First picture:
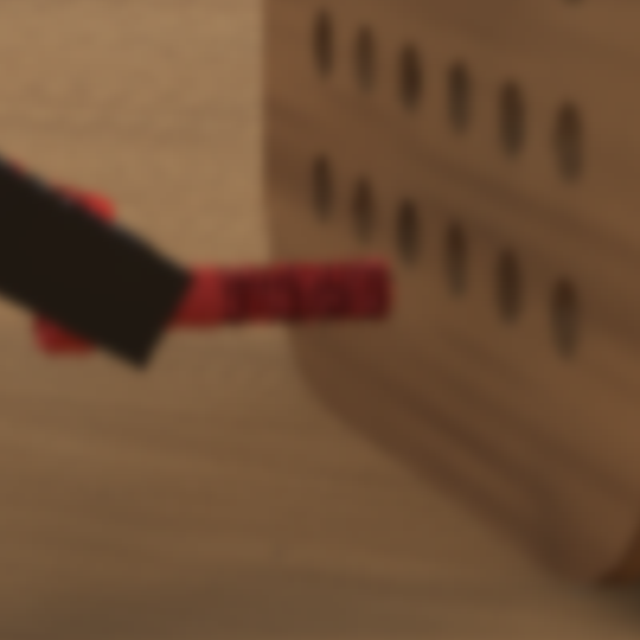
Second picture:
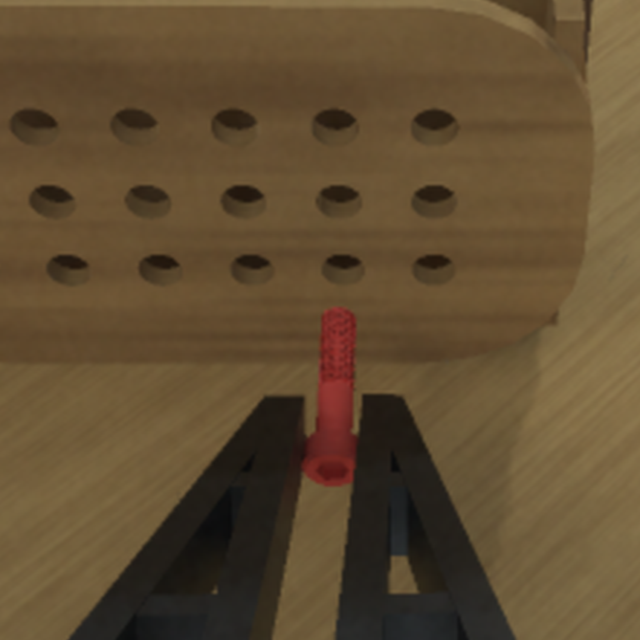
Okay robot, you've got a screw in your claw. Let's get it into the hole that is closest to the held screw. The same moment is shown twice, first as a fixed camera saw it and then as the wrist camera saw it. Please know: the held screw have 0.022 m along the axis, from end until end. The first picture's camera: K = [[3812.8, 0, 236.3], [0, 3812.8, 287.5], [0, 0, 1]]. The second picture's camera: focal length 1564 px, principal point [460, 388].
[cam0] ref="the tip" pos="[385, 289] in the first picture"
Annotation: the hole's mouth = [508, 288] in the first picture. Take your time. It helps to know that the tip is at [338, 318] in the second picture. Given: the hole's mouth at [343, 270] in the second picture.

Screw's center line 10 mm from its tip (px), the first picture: [227, 296]
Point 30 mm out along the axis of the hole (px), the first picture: [32, 308]
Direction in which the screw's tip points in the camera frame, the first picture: [0.97, -0.04, 0.25]
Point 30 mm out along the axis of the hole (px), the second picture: [333, 475]
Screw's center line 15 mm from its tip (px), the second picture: [334, 421]
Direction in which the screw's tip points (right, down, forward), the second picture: [-0.02, -0.75, 0.66]
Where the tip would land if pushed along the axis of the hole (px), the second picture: [341, 268]
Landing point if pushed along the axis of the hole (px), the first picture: [507, 284]
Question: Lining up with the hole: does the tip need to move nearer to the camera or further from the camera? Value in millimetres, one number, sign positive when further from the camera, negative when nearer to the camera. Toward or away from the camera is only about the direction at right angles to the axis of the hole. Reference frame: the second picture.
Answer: 0.2
